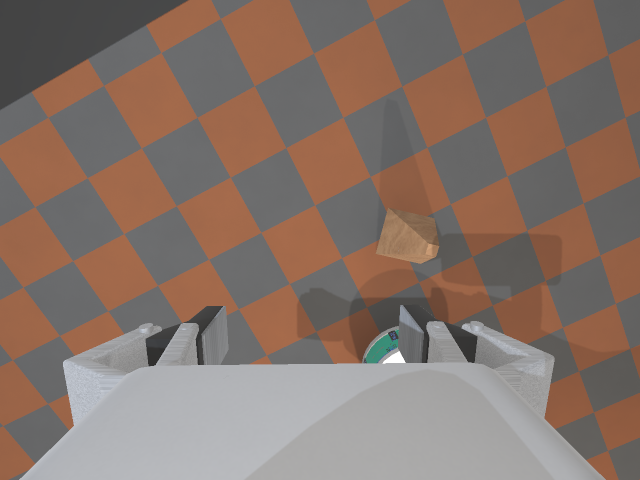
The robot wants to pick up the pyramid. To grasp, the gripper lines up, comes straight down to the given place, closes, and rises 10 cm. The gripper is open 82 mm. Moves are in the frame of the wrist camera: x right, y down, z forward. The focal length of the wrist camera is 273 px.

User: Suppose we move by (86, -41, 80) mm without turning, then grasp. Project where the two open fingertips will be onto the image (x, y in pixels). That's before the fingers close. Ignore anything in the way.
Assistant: (374, 241) and (479, 241)

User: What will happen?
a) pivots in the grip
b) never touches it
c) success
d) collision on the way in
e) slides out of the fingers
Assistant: c

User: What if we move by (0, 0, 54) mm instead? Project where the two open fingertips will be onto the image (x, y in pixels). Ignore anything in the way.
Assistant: (254, 301) and (375, 301)

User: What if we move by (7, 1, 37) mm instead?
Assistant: (259, 309) and (393, 308)
